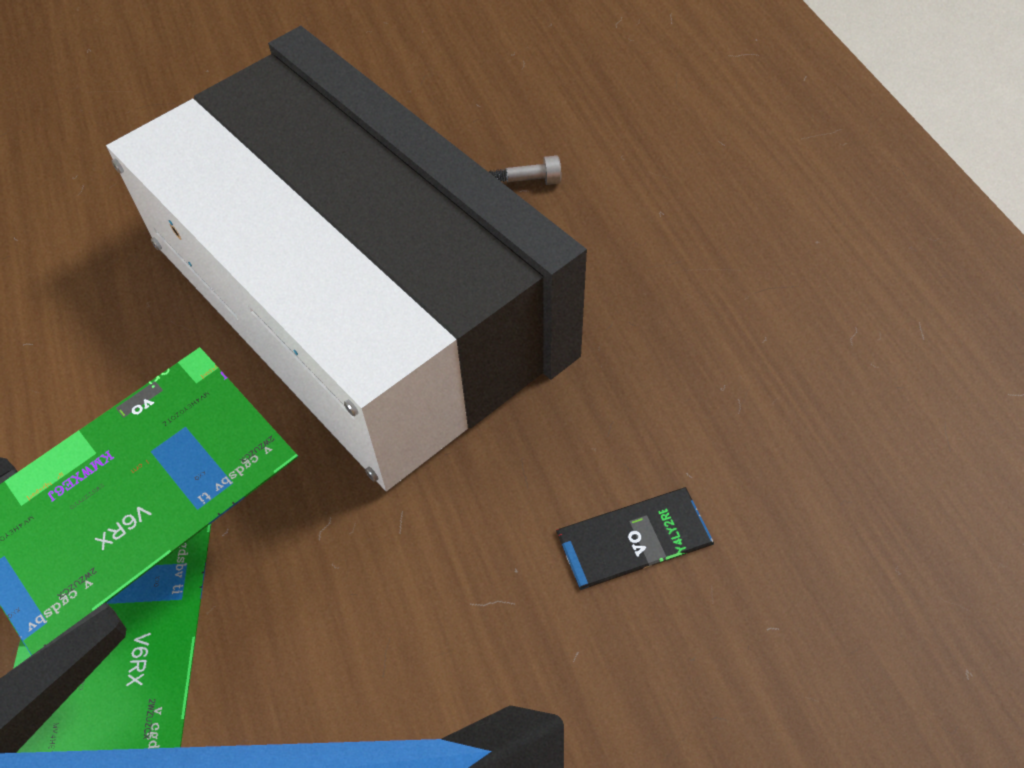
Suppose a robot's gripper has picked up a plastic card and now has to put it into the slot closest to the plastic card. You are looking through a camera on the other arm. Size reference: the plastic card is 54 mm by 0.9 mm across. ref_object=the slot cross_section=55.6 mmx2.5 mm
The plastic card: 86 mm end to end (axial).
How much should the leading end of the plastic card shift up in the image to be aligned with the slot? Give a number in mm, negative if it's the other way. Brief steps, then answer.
Leading end at (247, 399), slot at (299, 360)
Gap along the axis ≈ 20.4 mm
Pushed straight in, it lands at (302, 362)
Its miss has a component of 3.0 px down in the image
Scale that way ≈ 3.24 px/mm
Offset = 3.0 / 3.24 = 0.9 mm
Answer: 0.9
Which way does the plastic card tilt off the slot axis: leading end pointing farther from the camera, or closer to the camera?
Closer
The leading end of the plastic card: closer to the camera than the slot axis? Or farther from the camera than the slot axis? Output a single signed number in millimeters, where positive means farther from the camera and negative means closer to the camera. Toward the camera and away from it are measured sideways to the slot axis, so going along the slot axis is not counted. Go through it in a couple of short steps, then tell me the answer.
Leading end at (247, 399), slot at (299, 360)
Gap along the axis ≈ 20.4 mm
Pushed straight in, it lands at (302, 362)
Its miss has a component of 1.4 px closer to the camera
Scale that way ≈ 0.65 px/mm
Offset = 1.4 / 0.65 = 2.2 mm
Answer: -2.2
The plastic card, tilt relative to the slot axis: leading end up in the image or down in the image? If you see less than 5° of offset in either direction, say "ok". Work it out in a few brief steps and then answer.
Leading end at (247, 399)
50 mm back along its center line: (103, 503)
If it were straight, that would be at (100, 500)
The difference has a component of 4.3 px down in the image
At about 3.53 px/mm, that's 4.3 / 3.53 = 1.2 mm
Its rear end leans asin(1.2 / 50) = 1° that way, so its leading end points up in the image
Answer: ok
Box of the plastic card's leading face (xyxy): [202, 349, 295, 453]
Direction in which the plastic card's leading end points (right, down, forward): [0.74, -0.59, 0.32]
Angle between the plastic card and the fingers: 2°
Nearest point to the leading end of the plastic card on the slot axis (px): (244, 398)
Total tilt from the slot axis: 2°
